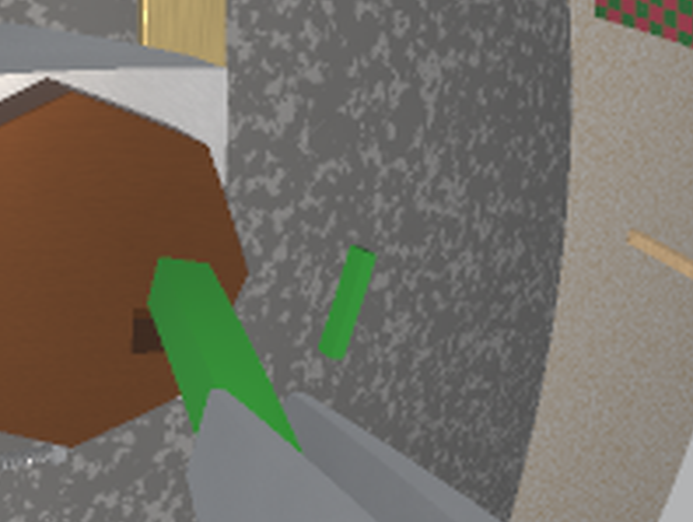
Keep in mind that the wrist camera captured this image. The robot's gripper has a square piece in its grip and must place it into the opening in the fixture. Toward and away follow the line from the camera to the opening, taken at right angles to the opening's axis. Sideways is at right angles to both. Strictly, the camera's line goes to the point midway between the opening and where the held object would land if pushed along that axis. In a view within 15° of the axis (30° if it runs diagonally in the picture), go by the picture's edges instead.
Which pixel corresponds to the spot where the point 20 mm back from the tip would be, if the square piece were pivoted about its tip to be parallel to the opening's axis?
[216, 324]
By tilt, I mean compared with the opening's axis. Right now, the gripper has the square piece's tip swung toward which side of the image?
Right
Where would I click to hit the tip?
[177, 283]
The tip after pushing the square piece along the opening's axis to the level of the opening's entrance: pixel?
[161, 266]
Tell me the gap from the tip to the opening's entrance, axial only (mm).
10
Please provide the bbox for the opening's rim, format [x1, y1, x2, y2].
[131, 305, 180, 354]
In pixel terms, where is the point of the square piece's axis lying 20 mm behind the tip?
[201, 335]
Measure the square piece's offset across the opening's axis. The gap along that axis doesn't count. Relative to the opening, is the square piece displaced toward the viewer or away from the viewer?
Toward the viewer
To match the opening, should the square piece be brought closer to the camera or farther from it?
Farther
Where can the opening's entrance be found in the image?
[155, 329]
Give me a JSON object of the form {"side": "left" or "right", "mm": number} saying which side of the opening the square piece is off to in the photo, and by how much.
{"side": "right", "mm": 11}
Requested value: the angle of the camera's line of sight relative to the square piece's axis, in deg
34
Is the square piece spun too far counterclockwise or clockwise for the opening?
Clockwise
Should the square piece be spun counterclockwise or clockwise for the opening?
Counterclockwise
